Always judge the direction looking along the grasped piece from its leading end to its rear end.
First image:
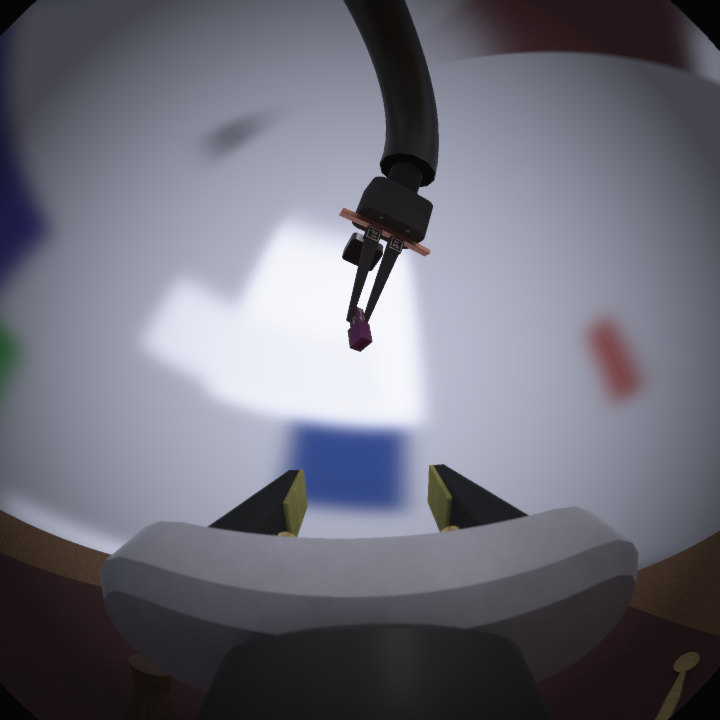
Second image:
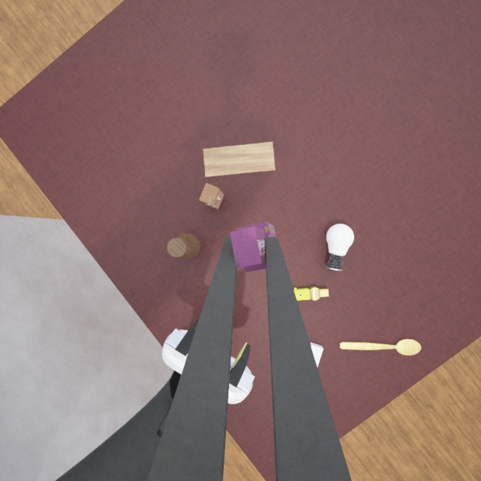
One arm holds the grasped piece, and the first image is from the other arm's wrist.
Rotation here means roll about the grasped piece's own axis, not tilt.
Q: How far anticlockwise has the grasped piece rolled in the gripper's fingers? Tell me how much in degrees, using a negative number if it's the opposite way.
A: -11.9
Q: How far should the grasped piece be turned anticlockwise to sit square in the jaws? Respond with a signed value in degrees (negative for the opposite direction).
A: 11.9
